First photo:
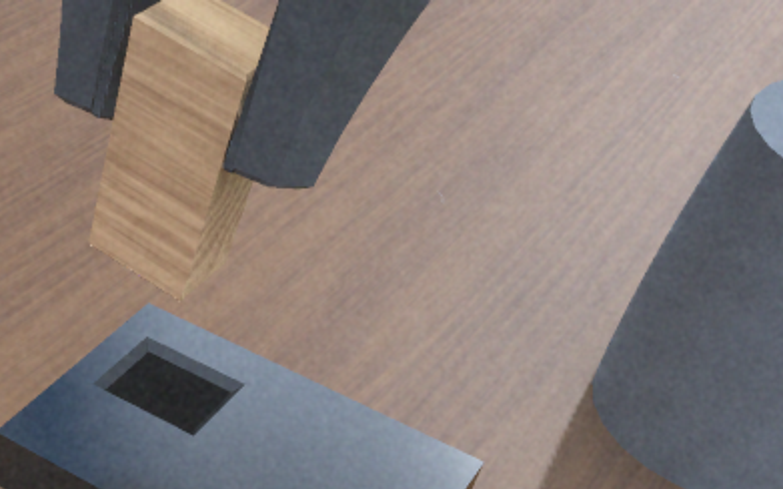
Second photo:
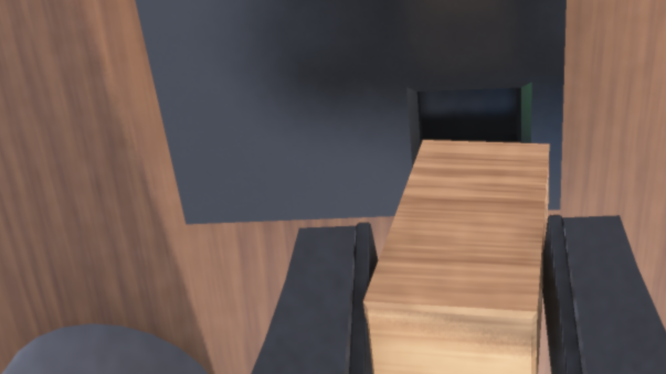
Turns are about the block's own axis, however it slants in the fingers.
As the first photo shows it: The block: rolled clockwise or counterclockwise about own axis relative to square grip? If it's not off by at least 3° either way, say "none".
none
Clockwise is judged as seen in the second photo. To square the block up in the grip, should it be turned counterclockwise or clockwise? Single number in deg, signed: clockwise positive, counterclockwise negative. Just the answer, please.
0
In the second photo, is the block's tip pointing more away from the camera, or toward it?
away
